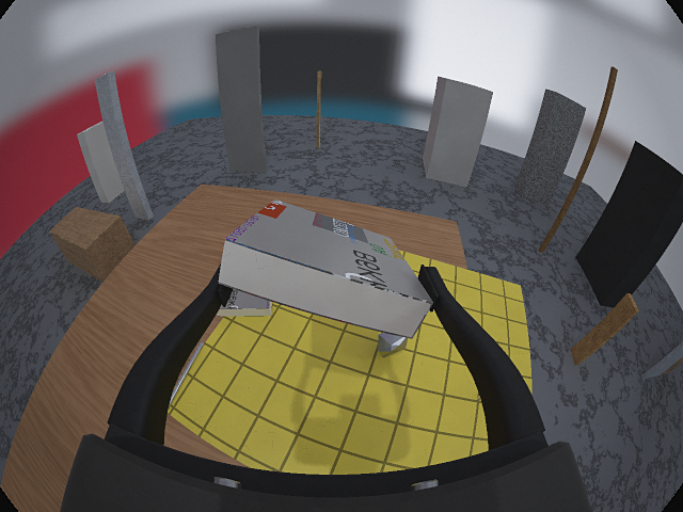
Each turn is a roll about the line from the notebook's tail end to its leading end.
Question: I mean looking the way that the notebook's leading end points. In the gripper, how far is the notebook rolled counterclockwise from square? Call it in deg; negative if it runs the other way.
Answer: -17
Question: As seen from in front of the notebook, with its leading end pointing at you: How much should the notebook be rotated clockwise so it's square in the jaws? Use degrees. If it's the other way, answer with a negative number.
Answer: +17
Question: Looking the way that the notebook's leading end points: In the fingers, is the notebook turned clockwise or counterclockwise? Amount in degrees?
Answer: 17° clockwise
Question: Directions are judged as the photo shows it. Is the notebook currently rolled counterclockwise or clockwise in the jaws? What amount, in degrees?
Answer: 17° clockwise
